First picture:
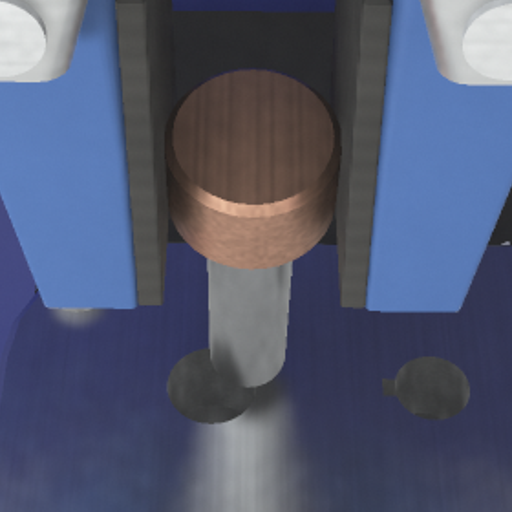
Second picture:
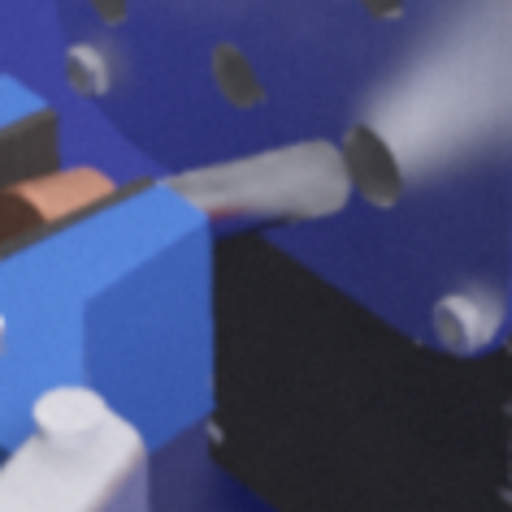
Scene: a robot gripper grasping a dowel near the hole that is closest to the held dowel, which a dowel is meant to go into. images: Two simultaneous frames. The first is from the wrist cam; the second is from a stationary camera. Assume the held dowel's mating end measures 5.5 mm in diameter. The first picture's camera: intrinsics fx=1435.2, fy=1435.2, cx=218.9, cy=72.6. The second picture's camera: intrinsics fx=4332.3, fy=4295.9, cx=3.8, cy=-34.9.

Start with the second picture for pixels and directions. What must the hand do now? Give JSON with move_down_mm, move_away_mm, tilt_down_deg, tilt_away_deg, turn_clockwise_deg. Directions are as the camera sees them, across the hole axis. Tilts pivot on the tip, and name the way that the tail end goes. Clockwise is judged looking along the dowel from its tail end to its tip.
{"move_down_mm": 0.8, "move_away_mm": -2.8, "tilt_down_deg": 8, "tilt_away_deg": 7, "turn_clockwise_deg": 0}
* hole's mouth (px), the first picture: [212, 385]
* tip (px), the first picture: [247, 351]
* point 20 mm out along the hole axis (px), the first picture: [207, 204]
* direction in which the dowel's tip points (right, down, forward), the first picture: [0.00, 0.59, 0.81]
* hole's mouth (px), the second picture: [371, 165]
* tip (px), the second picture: [324, 176]
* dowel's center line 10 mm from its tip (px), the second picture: [222, 202]
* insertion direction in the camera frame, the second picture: [0.80, -0.33, 0.50]
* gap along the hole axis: 2.4 mm
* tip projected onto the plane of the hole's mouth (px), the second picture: [348, 164]
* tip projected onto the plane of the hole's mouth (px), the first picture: [247, 370]
